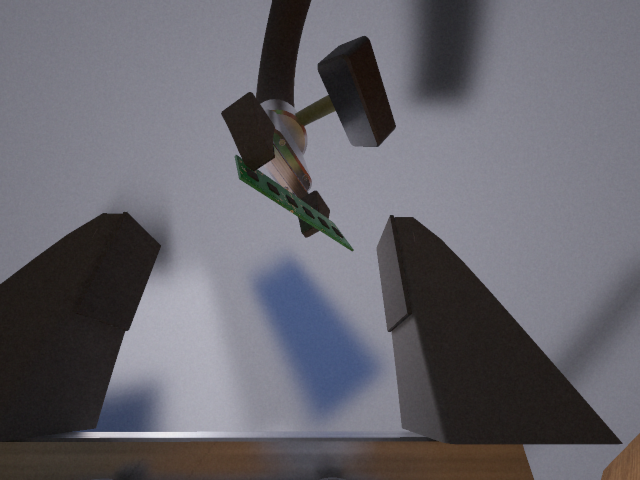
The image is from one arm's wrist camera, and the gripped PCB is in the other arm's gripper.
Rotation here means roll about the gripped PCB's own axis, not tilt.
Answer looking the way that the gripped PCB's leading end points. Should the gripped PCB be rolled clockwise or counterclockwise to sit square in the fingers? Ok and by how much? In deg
17° counterclockwise
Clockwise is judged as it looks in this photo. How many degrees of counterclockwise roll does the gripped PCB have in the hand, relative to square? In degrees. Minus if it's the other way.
17
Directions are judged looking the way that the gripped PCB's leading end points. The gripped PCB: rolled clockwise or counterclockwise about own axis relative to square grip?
clockwise
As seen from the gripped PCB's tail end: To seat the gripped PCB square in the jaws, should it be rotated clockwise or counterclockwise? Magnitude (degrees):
17° counterclockwise
